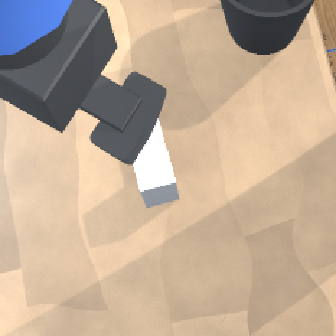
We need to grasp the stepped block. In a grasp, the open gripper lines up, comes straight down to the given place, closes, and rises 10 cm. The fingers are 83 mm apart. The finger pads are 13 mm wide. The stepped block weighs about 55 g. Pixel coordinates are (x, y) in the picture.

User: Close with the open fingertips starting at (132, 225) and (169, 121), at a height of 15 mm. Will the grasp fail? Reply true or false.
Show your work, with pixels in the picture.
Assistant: Way in: clear.
The fingers overlap it by 45 mm from their tips.
Width at the pads: 48 mm
Once gripped, the pads press on it head-on.
Weight: about 55 g
Center of mass: (151, 162), 12 mm horizontally from the middle of where it's gripped
The pads can hold that.
Answer: false
